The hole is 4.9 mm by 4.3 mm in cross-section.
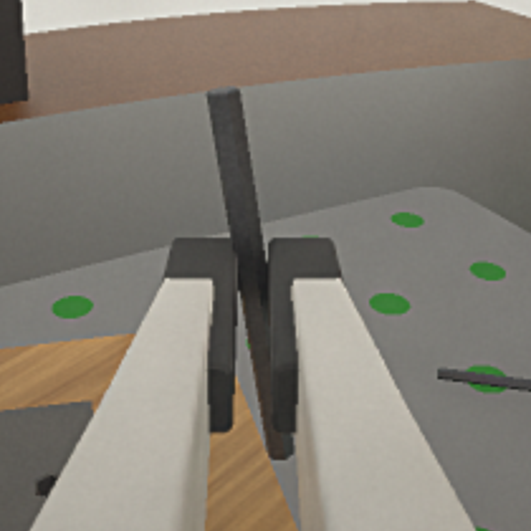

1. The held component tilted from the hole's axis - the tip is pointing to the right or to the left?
right
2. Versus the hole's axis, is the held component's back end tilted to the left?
yes
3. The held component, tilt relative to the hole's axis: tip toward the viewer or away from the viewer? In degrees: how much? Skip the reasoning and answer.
toward, 6°
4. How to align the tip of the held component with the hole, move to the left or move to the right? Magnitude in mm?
left, 33.4 mm
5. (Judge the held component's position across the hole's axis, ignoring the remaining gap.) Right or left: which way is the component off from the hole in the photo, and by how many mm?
Right, 33.4 mm
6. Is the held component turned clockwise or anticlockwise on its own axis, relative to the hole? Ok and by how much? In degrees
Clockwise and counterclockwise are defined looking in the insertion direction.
Can't tell exactly from this view: somewhere between 13° clockwise and 15° anticlockwise. A closer look or another angle would help.
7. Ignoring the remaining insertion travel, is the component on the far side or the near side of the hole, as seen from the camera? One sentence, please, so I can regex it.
It is on the far side.
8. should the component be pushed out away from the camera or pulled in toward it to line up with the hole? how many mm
pulled in toward the camera, 3.0 mm
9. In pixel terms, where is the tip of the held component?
x=281, y=453
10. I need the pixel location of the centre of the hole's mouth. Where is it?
x=51, y=485
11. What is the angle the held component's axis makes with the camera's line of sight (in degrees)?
52°
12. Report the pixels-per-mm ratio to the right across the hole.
6.9
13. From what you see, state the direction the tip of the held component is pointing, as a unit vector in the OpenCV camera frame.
[0.14, 0.90, 0.41]
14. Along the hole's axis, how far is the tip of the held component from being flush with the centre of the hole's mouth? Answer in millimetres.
0.9 mm
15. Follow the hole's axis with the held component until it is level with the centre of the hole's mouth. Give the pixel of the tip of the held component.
x=280, y=457
